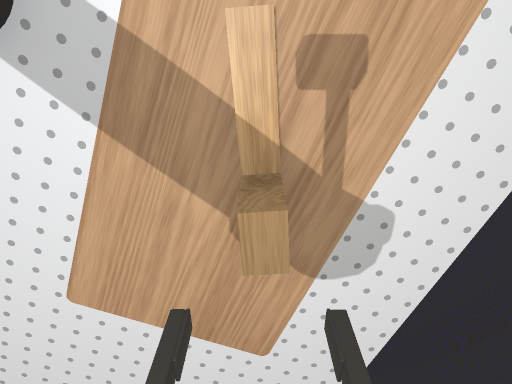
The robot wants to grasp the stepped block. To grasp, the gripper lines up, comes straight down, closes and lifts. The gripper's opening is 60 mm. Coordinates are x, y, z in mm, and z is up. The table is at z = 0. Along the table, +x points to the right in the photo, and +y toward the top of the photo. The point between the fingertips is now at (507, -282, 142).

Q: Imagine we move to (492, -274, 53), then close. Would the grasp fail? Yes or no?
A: Yes

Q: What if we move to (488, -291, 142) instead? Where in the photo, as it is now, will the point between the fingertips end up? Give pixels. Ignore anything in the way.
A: (218, 331)

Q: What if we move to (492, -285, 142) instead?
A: (225, 322)

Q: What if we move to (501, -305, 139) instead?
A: (246, 347)
